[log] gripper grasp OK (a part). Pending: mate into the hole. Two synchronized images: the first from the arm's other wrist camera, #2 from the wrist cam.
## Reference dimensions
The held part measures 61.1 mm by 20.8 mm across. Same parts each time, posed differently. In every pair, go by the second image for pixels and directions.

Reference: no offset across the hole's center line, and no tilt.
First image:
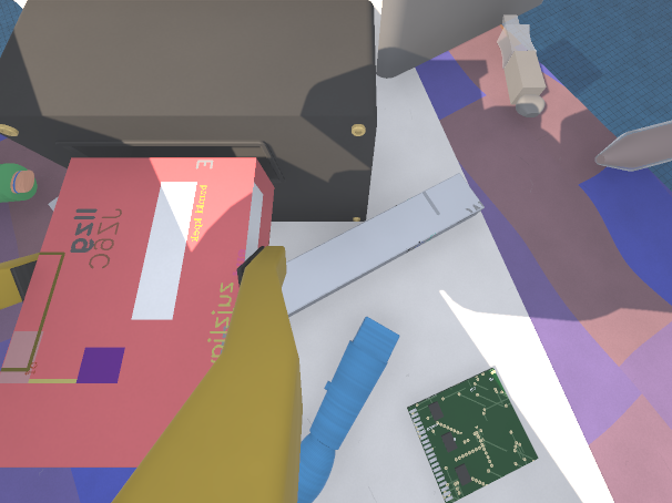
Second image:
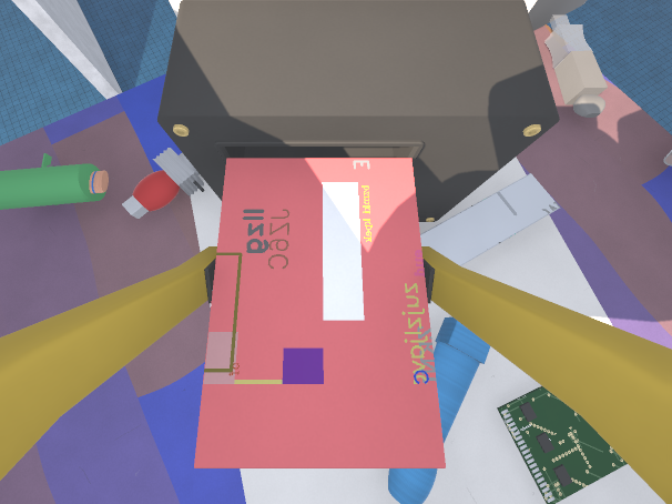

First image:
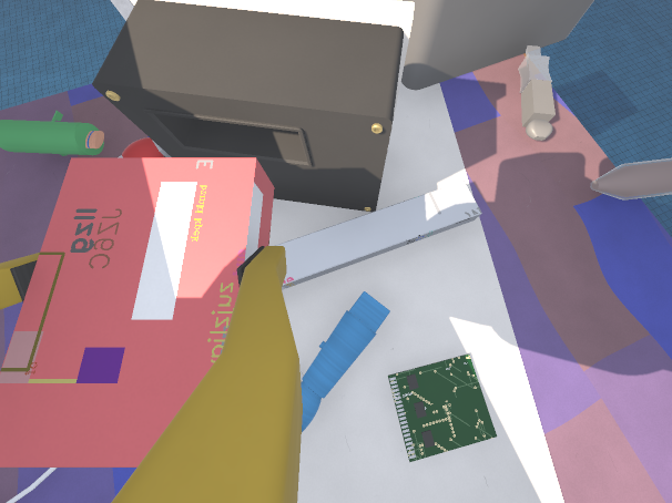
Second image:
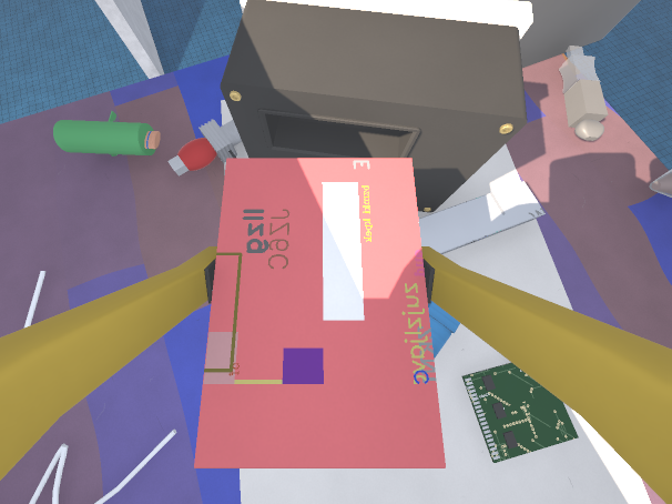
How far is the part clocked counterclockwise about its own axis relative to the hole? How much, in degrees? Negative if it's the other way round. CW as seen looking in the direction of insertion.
0

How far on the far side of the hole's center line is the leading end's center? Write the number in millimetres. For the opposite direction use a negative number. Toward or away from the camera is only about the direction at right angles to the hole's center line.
-17.8

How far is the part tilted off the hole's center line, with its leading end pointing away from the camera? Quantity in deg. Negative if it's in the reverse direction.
0
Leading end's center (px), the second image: (319, 174)
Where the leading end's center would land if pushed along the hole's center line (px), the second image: (329, 111)

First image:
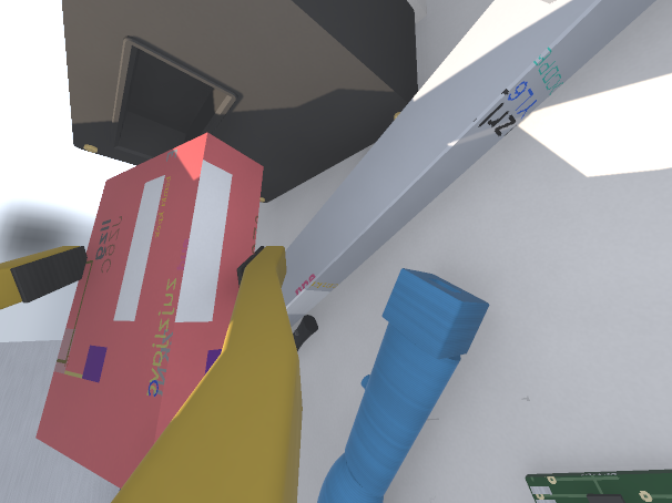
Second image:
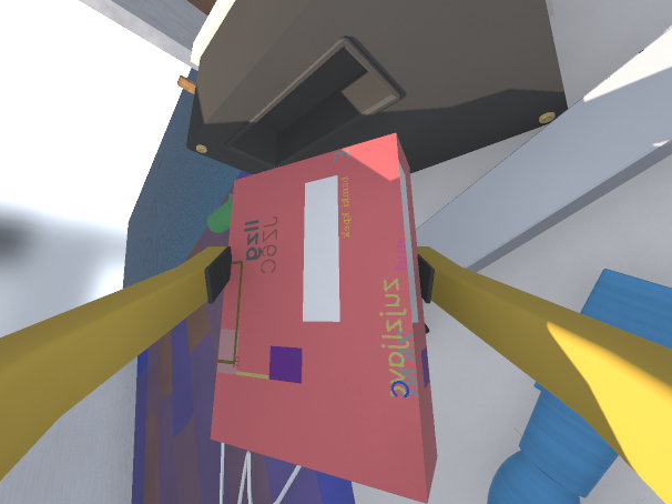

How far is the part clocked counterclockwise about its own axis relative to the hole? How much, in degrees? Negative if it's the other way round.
-18

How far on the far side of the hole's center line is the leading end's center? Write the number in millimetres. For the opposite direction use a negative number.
3.1

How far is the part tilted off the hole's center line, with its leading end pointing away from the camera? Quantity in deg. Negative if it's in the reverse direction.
1
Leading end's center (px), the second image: (317, 173)
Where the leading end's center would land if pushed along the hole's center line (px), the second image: (318, 132)

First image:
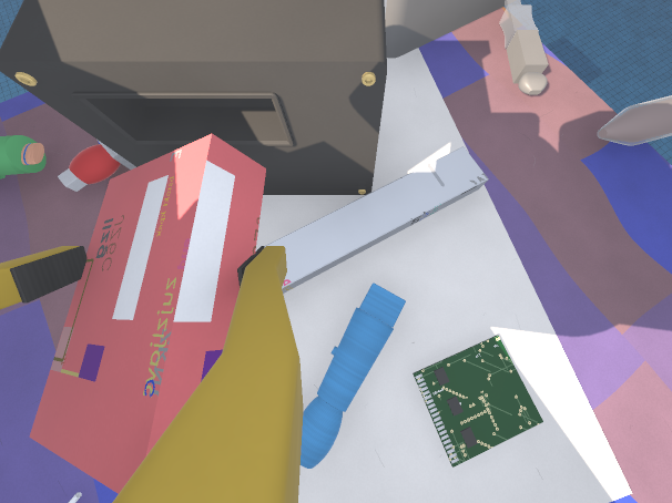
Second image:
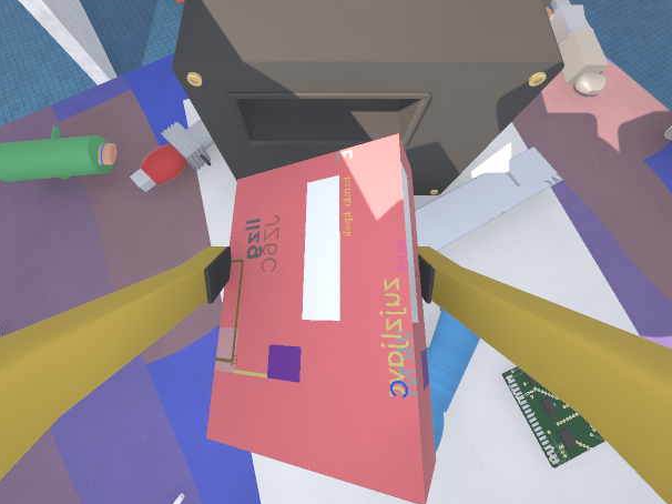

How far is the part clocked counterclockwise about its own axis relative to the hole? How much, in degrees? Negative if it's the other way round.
28

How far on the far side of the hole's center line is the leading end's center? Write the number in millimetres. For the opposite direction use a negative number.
2.9

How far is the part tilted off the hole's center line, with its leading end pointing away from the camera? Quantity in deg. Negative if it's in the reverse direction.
0
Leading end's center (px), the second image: (319, 174)
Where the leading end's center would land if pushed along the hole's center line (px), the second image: (319, 129)
